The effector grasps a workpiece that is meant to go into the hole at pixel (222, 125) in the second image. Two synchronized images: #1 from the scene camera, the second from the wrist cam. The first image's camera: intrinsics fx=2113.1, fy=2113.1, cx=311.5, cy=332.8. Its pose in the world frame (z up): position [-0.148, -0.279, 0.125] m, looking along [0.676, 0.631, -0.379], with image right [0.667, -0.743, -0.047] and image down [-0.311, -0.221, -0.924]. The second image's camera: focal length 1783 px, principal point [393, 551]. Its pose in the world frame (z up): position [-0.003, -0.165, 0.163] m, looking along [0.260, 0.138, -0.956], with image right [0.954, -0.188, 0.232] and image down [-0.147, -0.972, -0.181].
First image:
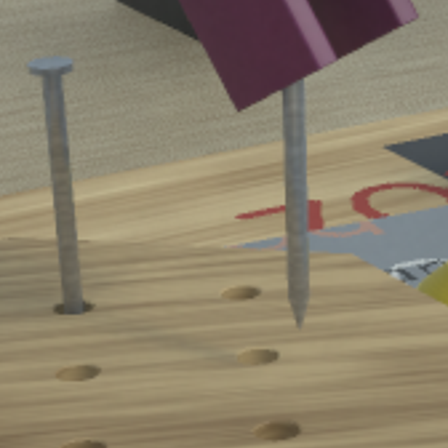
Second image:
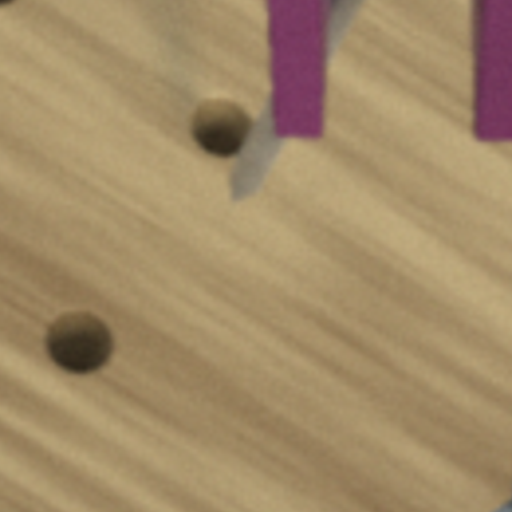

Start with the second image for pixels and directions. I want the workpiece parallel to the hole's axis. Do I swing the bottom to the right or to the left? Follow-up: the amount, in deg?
3.2° right
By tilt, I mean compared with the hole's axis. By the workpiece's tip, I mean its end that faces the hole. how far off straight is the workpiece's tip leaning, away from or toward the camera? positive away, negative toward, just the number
-5.5°
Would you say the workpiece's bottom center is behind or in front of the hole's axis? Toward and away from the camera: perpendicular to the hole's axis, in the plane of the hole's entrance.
in front
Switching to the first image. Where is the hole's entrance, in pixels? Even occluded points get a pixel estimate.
[257, 355]
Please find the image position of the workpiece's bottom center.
[299, 328]
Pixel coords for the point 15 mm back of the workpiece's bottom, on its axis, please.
[296, 208]
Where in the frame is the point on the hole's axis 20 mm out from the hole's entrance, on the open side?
[248, 205]
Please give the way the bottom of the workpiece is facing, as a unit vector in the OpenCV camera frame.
[0.02, 0.96, 0.28]
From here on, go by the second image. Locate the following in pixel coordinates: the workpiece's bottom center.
[233, 201]
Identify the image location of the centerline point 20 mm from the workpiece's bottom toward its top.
[299, 78]
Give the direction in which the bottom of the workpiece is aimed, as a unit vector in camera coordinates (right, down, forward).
[-0.31, 0.25, 0.92]
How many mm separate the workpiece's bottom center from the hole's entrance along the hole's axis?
6.4 mm
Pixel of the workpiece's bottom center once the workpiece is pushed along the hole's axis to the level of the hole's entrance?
[222, 229]
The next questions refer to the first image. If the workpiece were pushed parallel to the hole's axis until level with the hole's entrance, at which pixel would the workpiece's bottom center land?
[302, 376]
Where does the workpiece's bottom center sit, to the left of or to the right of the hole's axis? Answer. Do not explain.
right
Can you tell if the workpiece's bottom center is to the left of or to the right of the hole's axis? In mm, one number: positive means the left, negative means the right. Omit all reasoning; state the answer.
-5.4
